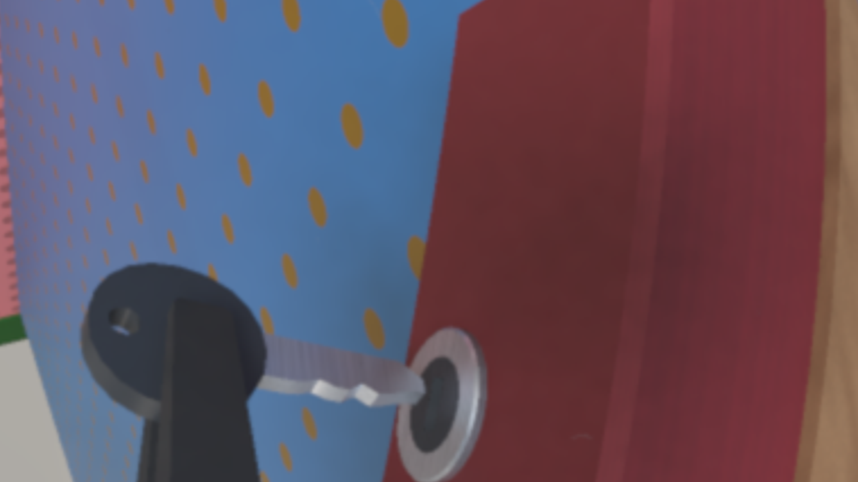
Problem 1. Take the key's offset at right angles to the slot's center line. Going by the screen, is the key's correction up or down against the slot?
The correction is down on the screen.
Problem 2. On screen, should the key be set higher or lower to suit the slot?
lower
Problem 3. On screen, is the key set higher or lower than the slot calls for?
higher
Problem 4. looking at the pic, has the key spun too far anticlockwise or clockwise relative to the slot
anticlockwise
